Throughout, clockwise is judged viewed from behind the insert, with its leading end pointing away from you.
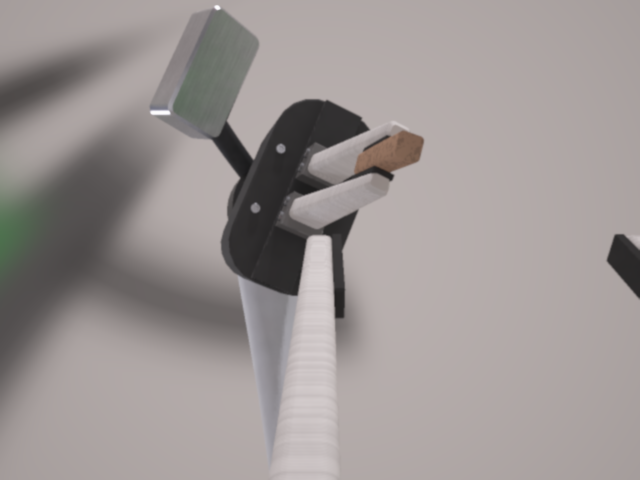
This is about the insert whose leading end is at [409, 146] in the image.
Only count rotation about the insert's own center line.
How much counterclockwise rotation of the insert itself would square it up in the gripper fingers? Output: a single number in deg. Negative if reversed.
8

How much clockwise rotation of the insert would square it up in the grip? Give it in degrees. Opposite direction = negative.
-8
